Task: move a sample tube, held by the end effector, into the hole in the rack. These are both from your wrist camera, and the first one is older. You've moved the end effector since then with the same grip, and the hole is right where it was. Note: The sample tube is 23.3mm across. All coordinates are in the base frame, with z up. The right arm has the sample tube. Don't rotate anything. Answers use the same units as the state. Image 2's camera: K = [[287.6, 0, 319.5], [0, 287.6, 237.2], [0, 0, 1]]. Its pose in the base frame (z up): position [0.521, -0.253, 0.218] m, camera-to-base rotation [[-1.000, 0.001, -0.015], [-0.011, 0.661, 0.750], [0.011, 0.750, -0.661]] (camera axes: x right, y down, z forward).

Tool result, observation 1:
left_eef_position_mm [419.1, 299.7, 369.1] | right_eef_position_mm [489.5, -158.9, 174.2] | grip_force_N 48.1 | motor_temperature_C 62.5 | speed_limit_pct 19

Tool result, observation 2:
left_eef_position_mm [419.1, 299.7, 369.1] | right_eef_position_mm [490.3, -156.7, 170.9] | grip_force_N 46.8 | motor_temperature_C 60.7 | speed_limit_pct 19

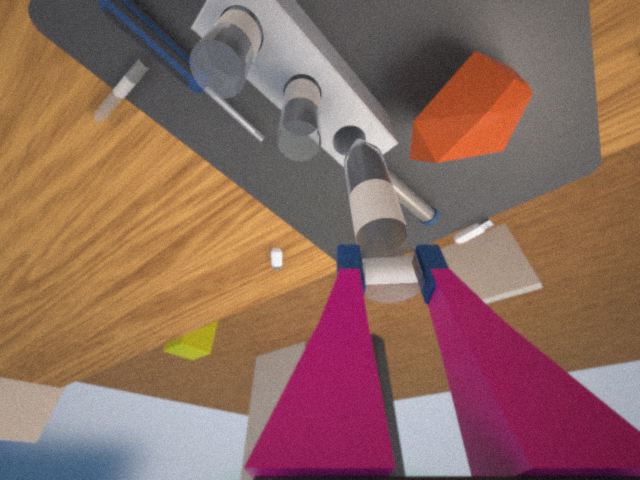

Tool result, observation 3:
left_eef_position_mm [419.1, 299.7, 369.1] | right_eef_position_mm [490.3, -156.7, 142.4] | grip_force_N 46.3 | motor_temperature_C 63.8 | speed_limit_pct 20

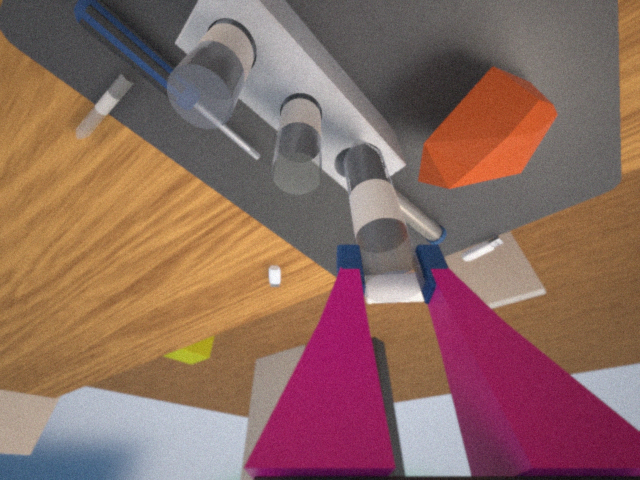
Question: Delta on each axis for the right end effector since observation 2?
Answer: [0.0, 0.0, -28.5]

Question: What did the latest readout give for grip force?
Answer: 46.3 N
